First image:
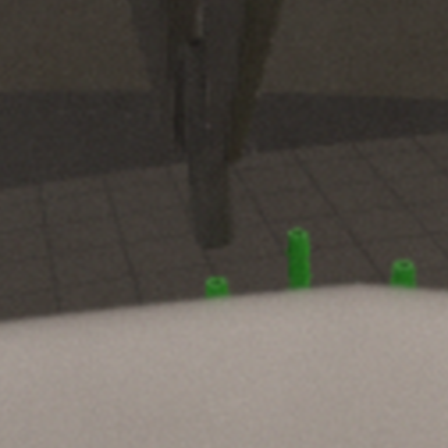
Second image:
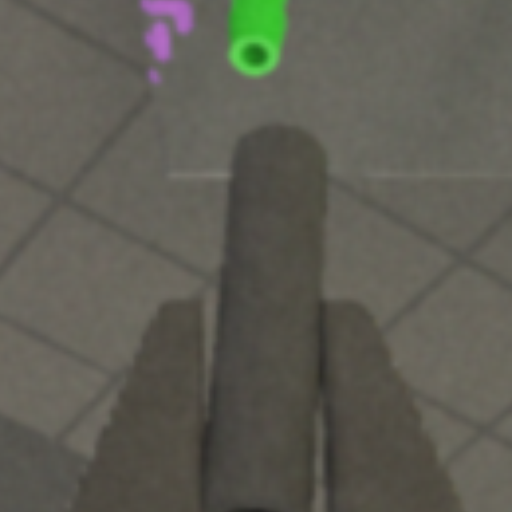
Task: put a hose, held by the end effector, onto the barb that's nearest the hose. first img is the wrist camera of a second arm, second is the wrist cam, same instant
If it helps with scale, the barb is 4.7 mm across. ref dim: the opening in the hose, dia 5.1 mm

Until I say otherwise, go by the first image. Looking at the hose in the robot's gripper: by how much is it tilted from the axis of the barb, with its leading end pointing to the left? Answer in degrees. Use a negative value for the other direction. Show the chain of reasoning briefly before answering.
Leading end at (213, 240)
30 mm back along its center line: (203, 78)
If it were straight, that would be at (203, 78)
The difference has a component of 0.0 px to the right
At about 6.07 px/mm, that's 0.0 / 6.07 = 0.0 mm
Its tail end leans asin(0.0 / 30) = 0° that way
Final answer: 0
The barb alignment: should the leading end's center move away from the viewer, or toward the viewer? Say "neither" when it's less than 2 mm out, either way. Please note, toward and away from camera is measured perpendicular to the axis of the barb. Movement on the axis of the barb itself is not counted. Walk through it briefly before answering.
The first image: leading end at (213, 240), barb at (216, 281)
The second image: leading end at (279, 159), barb at (254, 55)
Let g be the gap along the axis, d the offset away from the first image's camera, and s the offset to the right in the first image
s ≈ 0.1 mm
In the first image it looks 7.3 mm out along the axis: 0.89 g + 0.46 d = 7.3
In the second image it looks 7.6 mm out along the axis: 0.59 g - 0.52 d - 0.62 s = 7.6
Solving: g = 10.0 mm, d = -3.4 mm
Final answer: Away
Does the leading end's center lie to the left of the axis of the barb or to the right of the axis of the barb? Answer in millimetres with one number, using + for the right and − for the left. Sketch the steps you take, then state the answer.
Leading end at (213, 240), barb at (216, 281)
Gap along the axis ≈ 9.9 mm
Pushed straight on, it lands at (217, 290)
Its miss has a component of 0.4 px to the right
Scale that way ≈ 5.51 px/mm
Offset = 0.4 / 5.51 = 0.1 mm
Final answer: 0.1
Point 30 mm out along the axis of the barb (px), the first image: (206, 127)
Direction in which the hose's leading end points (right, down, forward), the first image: [0.01, 0.81, 0.58]
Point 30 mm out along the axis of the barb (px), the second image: (230, 322)
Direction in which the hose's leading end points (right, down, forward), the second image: [0.08, -0.71, 0.70]
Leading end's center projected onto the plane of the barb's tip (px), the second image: (285, 80)
